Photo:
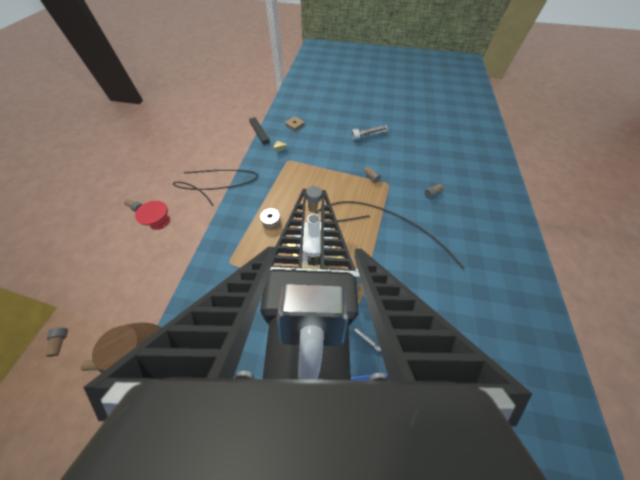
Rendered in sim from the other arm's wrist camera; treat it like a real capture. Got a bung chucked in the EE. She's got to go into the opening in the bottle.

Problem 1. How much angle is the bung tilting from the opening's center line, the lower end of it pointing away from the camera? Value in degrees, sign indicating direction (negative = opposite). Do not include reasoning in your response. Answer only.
-1
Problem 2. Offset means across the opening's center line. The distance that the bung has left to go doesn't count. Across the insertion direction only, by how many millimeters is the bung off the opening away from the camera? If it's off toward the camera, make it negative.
+5.7 mm
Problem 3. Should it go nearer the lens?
Yes
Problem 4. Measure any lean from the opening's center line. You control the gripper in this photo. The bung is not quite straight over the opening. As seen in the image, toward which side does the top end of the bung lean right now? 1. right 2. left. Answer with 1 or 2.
1
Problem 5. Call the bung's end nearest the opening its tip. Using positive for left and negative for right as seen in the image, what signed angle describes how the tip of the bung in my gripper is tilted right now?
4°
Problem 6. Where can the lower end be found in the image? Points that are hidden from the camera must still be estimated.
x=312, y=209
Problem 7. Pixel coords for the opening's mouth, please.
x=313, y=218
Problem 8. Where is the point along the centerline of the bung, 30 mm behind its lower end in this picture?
x=314, y=193
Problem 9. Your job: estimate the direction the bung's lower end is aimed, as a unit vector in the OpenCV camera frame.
[-0.08, 0.54, 0.84]
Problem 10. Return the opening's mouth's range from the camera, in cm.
34.7 cm
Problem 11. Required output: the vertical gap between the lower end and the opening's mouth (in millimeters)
13.7 mm
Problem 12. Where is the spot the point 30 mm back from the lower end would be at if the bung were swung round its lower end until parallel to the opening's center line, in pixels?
x=312, y=193
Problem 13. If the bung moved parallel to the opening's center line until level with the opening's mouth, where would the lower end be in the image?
x=312, y=215
